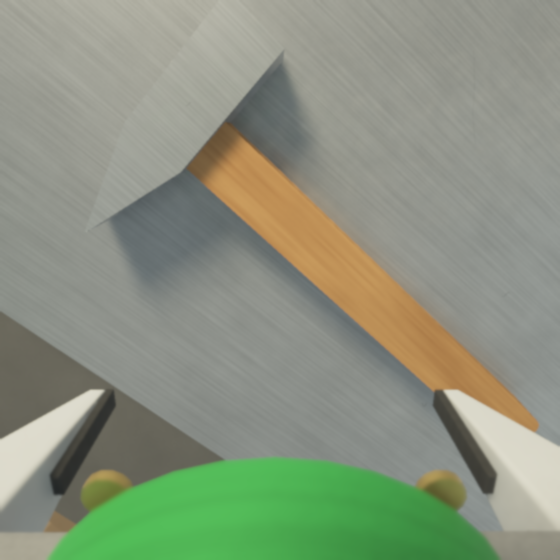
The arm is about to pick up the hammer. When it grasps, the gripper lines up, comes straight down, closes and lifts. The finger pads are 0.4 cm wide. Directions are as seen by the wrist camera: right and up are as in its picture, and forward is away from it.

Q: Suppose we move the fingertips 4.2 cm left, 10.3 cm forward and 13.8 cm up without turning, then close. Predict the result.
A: A finger hits the hammer on the way in.

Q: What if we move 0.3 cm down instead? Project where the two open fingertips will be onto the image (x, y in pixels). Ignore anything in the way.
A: [115, 411] and [432, 411]

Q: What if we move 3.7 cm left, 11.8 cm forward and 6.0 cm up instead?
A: [130, 211] and [274, 212]
